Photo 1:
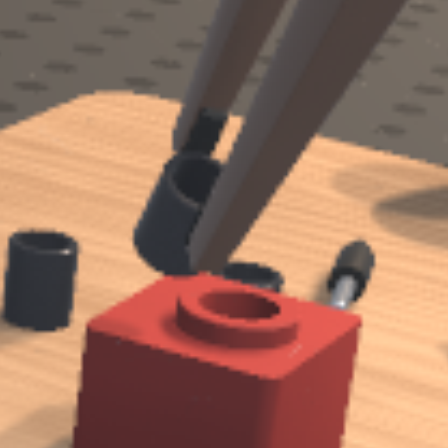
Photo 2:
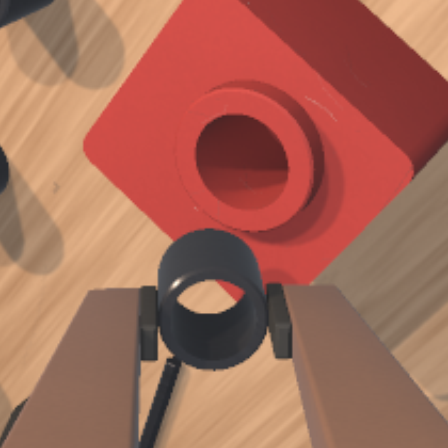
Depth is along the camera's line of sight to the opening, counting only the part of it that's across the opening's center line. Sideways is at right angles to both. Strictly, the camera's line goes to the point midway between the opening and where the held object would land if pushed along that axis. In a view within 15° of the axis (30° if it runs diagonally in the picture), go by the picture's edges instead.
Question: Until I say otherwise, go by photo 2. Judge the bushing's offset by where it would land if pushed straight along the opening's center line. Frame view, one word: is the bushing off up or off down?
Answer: down

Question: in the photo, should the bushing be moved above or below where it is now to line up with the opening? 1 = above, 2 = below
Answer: 1

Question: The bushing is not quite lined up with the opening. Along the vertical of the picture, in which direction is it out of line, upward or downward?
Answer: Downward

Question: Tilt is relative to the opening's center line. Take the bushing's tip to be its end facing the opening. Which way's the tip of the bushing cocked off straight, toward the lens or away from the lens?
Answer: Away

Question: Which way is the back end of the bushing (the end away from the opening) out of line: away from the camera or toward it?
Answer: Toward it

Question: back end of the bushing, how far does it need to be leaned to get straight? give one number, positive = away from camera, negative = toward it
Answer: +25.6°

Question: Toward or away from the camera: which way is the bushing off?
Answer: Away from the camera
